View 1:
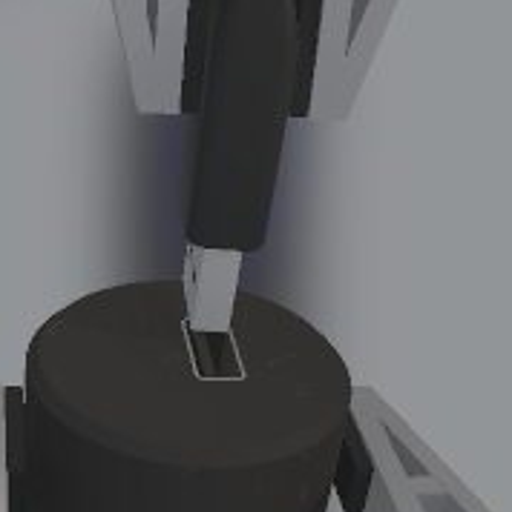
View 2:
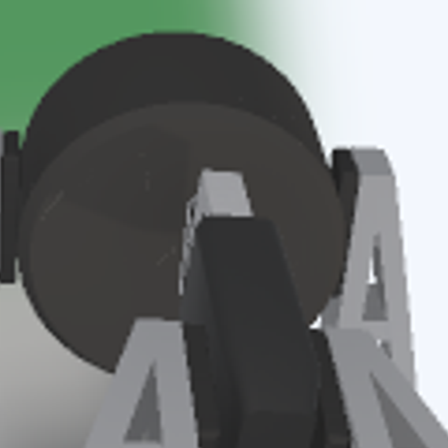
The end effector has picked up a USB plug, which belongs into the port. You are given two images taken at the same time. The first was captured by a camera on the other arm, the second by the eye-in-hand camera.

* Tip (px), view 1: [204, 305]
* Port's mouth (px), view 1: [212, 348]
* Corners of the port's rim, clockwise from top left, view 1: [183, 320], [224, 320], [243, 378], [199, 378]
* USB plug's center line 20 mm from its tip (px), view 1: [228, 157]
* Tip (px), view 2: [212, 216]
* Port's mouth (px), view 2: [209, 247]
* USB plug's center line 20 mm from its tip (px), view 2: [237, 319]
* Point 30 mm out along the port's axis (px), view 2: [234, 402]
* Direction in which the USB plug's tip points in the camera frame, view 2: [0.00, -0.62, 0.78]
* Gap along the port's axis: 2.6 mm
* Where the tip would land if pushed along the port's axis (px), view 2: [210, 205]
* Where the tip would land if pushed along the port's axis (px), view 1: [202, 323]
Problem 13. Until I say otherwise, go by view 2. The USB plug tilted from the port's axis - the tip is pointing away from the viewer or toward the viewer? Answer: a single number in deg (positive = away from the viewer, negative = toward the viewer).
-2.4
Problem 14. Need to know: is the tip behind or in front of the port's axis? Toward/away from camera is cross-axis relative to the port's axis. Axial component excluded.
In front
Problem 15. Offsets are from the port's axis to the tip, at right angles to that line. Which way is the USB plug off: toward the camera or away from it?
Toward the camera, 5.6 mm.
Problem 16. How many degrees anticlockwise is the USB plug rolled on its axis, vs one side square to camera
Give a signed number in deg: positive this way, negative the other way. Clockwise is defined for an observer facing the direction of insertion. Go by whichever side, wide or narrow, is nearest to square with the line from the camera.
-20.8
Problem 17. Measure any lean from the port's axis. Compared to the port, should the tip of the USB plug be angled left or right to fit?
Right.
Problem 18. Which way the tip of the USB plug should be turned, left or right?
It should be turned to the right.
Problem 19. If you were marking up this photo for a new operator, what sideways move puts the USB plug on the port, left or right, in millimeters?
Left, 1.1 mm
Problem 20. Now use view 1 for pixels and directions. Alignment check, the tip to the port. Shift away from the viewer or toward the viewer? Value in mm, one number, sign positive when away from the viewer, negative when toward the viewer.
-5.5
